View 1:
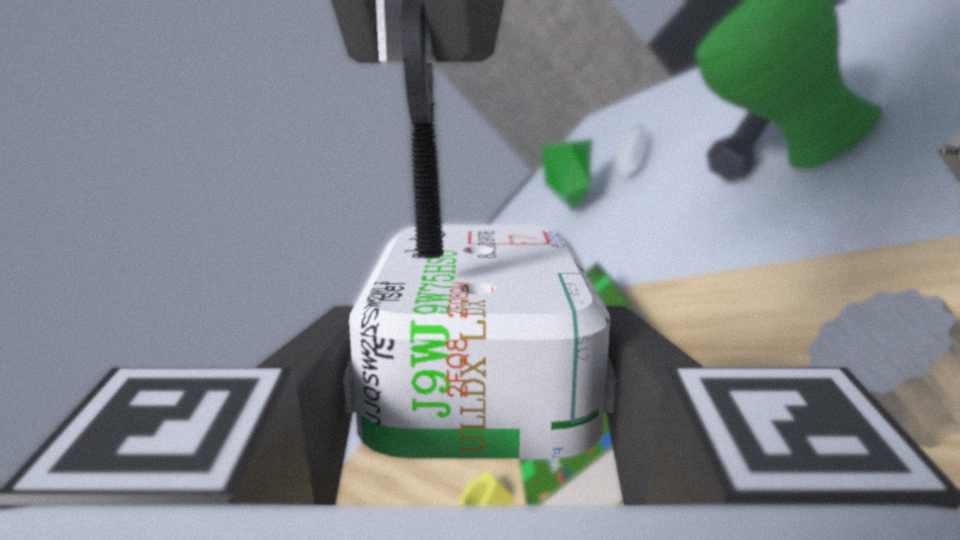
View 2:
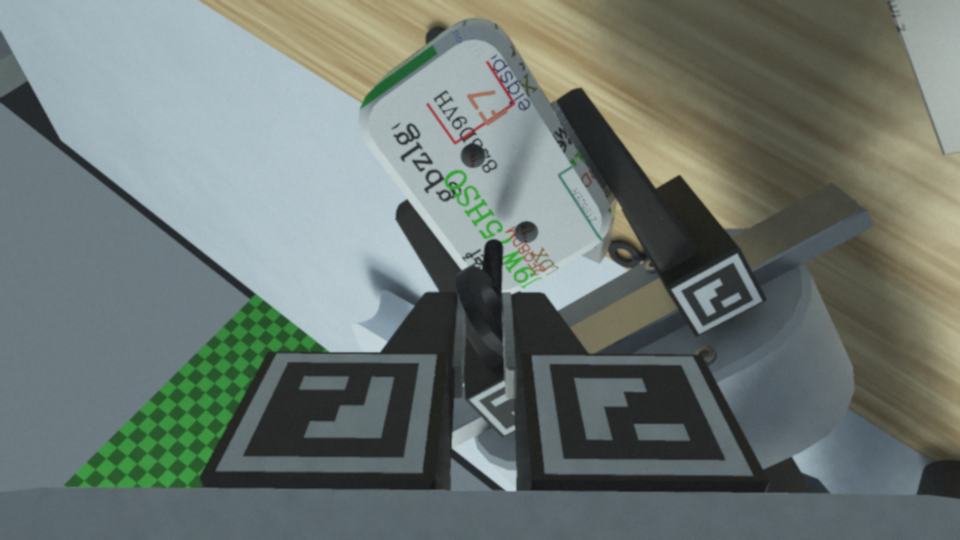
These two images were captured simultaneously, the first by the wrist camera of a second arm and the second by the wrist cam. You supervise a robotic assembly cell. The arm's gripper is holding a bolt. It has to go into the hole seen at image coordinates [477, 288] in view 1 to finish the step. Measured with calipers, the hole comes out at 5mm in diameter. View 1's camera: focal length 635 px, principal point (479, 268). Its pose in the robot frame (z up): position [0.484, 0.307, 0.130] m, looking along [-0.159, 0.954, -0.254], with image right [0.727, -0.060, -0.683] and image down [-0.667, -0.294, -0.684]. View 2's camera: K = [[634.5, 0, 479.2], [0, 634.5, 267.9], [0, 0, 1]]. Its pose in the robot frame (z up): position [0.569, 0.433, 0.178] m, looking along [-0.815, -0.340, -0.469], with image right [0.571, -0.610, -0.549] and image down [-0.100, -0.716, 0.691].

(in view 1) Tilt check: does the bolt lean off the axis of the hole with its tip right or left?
right

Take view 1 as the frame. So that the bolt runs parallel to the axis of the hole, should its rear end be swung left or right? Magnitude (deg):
right, 2°

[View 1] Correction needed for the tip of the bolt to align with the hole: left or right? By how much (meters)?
right, 0.0064 m

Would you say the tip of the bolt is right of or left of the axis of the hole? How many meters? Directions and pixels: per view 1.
left, 0.0064 m

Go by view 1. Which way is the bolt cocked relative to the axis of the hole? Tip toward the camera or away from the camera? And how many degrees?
toward, 1°

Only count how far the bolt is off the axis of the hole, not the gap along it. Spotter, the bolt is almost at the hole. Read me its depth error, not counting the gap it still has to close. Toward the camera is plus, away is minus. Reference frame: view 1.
-2.7 mm

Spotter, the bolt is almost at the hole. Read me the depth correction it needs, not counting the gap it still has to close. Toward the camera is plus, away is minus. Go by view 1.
+2.7 mm

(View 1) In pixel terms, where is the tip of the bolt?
(430, 255)

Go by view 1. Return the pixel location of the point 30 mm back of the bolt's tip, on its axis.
(417, 22)

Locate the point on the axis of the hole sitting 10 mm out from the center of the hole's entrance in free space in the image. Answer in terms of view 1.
(477, 216)

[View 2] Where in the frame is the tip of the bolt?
(493, 247)

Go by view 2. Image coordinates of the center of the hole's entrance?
(526, 232)

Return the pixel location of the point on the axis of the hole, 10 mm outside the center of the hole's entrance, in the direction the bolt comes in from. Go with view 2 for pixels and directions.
(529, 252)

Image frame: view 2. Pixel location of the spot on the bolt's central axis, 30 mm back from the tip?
(488, 323)

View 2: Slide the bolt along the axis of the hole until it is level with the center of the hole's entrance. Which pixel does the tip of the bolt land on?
(493, 239)

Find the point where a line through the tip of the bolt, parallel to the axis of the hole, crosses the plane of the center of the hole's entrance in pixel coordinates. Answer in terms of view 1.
(430, 282)

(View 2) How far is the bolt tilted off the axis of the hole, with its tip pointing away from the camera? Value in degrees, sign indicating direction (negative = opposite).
0

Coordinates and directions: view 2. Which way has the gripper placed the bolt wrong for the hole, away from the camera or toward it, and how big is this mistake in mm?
Away from the camera, 1.0 mm.

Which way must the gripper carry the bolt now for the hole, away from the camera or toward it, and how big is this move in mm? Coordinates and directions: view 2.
Toward the camera, 1.0 mm.
